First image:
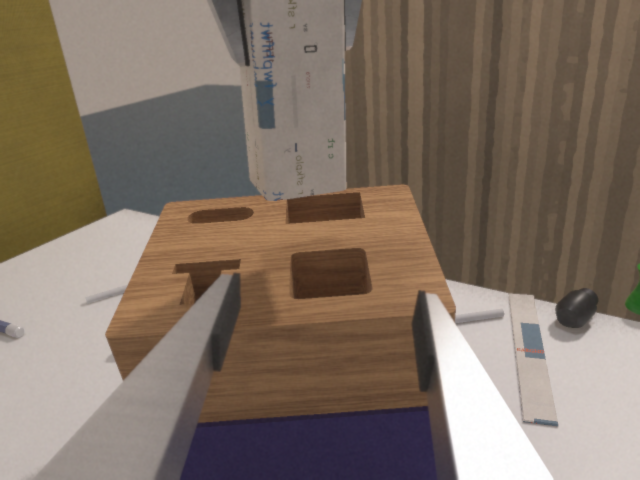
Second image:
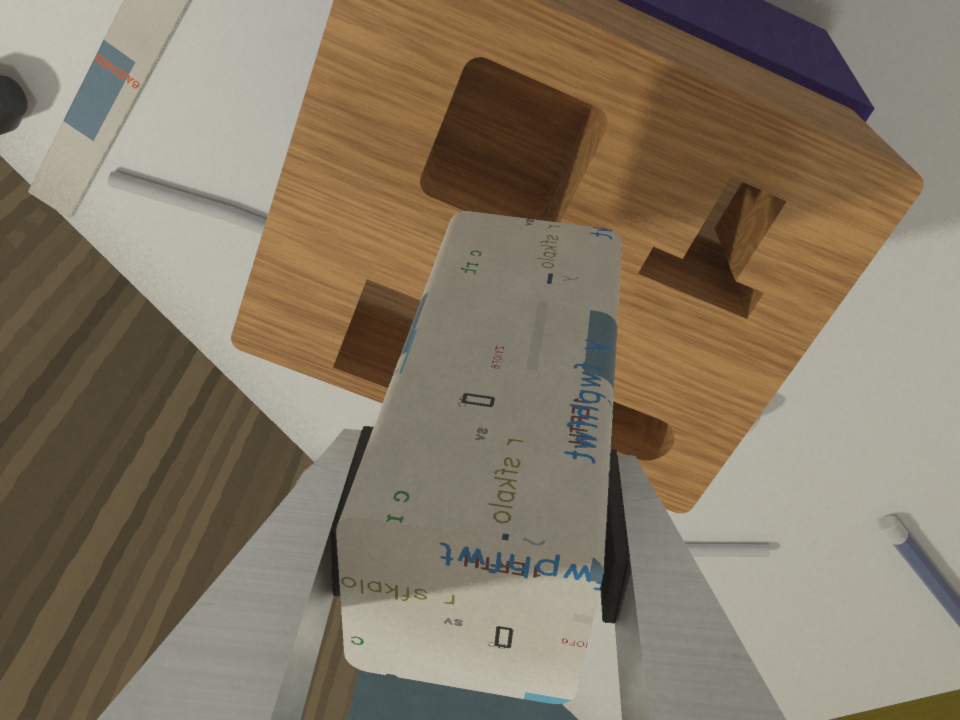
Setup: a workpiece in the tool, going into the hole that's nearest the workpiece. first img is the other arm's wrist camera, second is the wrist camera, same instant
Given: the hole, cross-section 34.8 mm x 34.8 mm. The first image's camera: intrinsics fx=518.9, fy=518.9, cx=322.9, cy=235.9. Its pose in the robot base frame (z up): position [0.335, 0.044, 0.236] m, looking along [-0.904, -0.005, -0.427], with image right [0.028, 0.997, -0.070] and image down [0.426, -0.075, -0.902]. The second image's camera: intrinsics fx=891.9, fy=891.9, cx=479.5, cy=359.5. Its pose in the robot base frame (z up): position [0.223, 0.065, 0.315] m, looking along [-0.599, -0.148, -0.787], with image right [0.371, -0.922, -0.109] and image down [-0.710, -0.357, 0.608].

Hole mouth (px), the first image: (329, 271)
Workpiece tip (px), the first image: (296, 183)
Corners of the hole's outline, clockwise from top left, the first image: (290, 252), (364, 247), (373, 293), (289, 299)
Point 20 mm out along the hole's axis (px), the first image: (326, 233)
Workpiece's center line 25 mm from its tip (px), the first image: (293, 124)
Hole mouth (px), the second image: (511, 153)
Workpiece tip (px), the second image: (528, 292)
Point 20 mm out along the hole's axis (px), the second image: (508, 184)
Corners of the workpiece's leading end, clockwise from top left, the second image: (450, 208), (625, 231), (600, 368), (444, 347)
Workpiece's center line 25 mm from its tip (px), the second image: (513, 368)
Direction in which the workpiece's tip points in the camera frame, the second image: [0.15, -0.61, 0.78]
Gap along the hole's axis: 37.4 mm
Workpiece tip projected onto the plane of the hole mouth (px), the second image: (531, 221)
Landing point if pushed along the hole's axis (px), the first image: (304, 256)
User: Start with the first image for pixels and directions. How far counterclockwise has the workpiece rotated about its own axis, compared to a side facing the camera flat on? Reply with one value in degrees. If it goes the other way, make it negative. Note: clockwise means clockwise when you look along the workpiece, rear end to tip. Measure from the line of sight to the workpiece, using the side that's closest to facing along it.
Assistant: 16
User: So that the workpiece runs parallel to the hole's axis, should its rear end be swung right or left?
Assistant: Left
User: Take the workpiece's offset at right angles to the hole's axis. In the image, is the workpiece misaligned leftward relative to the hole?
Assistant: Yes
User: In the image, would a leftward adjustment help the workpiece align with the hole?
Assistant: No
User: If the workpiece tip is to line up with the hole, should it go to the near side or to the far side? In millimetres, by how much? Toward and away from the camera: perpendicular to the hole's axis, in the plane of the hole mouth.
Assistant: 13.6 mm to the near side
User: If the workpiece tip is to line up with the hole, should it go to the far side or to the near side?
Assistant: Near side
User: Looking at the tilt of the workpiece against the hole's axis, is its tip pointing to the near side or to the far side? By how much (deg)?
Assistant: 8° to the near side
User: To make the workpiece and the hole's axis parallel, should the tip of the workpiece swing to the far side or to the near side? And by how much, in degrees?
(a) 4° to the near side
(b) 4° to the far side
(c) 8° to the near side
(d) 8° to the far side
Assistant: d
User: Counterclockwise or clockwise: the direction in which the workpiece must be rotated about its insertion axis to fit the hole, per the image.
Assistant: clockwise
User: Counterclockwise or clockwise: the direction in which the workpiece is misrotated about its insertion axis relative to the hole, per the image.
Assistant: counterclockwise
